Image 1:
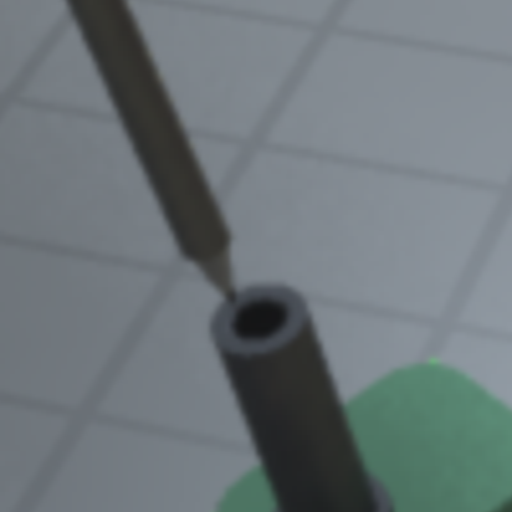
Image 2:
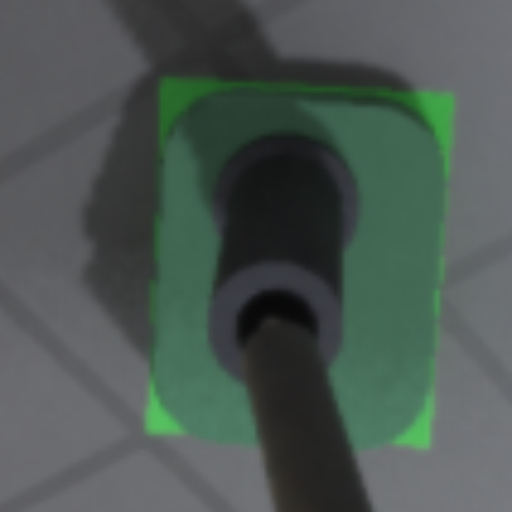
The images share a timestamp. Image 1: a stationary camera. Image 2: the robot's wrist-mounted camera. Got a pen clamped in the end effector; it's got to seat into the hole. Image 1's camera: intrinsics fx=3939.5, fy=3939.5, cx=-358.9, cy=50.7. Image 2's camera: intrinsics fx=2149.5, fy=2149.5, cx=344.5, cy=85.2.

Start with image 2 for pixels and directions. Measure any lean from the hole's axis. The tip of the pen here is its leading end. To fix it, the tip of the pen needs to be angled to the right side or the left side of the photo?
It needs to be angled to the right side.
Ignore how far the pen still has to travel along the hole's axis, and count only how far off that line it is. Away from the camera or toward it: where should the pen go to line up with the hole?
Away from it
